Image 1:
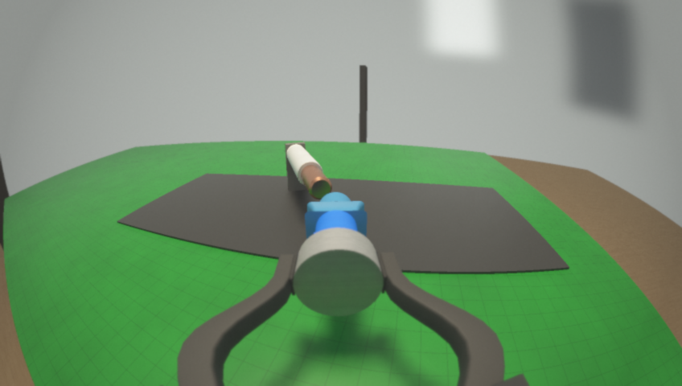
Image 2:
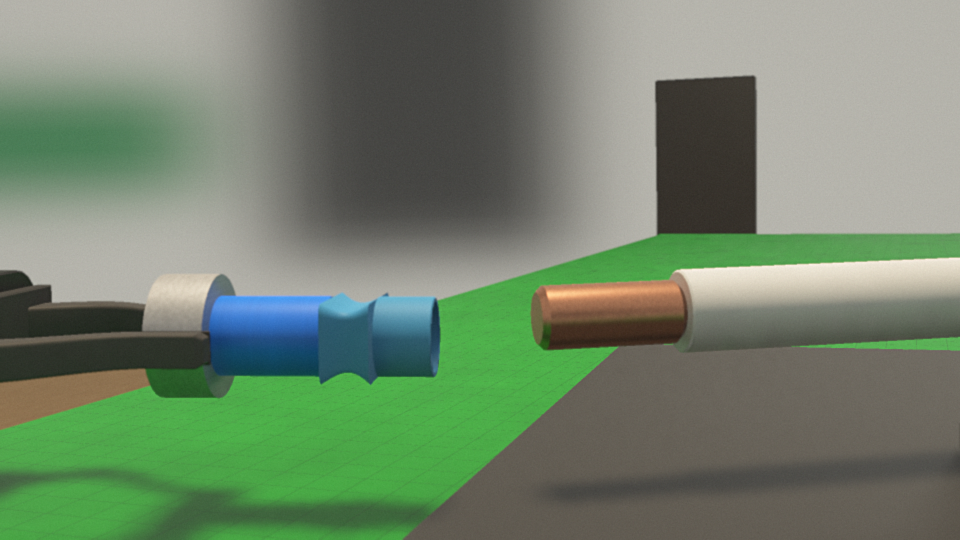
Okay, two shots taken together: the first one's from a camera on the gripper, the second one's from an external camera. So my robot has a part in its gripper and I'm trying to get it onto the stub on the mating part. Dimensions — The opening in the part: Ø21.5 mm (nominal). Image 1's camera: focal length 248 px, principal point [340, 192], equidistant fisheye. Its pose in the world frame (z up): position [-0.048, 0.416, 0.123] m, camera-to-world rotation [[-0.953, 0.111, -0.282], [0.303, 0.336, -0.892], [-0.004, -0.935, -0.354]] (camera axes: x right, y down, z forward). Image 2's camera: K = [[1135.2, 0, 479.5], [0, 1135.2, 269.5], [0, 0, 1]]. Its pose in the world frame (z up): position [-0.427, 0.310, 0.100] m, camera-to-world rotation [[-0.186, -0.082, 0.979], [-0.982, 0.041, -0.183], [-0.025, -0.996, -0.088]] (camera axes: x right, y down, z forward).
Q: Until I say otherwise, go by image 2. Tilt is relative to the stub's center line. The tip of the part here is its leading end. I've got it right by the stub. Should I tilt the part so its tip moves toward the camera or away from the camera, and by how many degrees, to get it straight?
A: Tip away from the camera, 15°
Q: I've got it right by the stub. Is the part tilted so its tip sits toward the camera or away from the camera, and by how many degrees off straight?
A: Tip toward the camera, 15°
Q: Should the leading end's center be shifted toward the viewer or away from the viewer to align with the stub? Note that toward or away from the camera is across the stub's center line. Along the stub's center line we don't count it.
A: Away
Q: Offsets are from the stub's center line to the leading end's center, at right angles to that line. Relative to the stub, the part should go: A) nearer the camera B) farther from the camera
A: B
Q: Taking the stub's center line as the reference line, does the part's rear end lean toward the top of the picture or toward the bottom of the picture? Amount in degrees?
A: Up, 3°
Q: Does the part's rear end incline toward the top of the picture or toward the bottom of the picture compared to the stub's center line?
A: Up
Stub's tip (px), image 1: [321, 189]
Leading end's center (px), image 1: [335, 208]
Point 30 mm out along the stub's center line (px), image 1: [330, 202]
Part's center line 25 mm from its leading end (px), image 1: [336, 223]
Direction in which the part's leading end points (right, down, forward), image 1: [-0.03, -0.34, 0.94]
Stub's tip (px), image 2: [536, 318]
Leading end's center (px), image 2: [435, 336]
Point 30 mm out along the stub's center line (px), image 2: [440, 323]
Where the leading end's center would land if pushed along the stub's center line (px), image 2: [539, 331]
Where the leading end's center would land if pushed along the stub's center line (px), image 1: [324, 192]
